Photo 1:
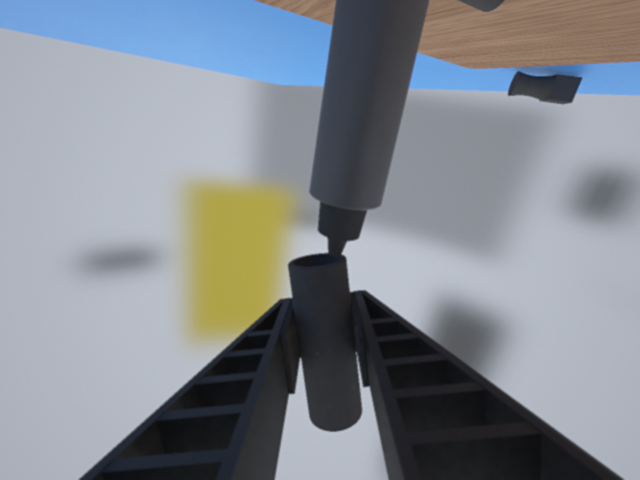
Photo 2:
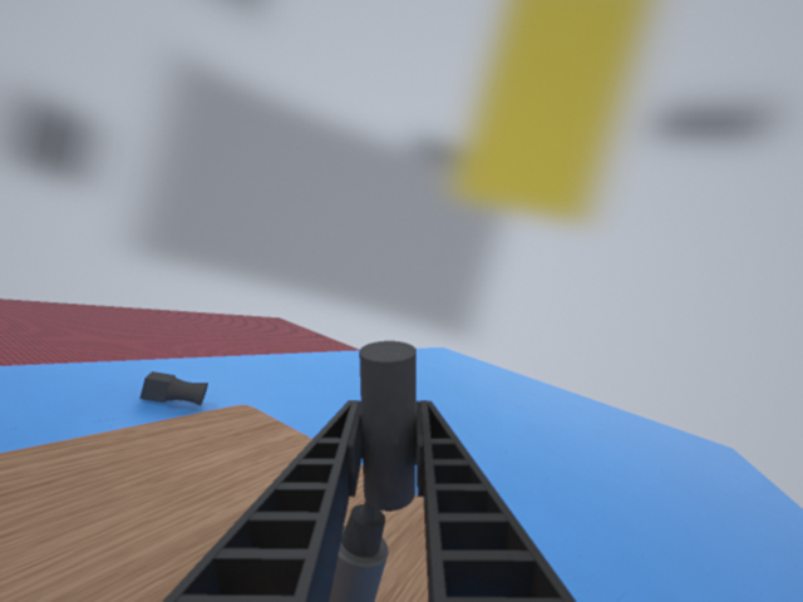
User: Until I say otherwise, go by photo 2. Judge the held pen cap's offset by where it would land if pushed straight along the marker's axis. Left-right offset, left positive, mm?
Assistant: -4.4 mm
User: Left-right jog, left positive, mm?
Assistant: 4.4 mm
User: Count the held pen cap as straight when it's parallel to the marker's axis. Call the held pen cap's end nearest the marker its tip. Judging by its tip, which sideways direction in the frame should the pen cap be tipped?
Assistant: Left
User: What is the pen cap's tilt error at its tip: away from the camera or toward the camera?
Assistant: The tip is off by 13° away from the camera.
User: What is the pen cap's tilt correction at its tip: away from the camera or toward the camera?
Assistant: The tip needs 13° toward the camera.
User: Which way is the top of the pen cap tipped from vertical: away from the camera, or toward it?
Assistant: toward
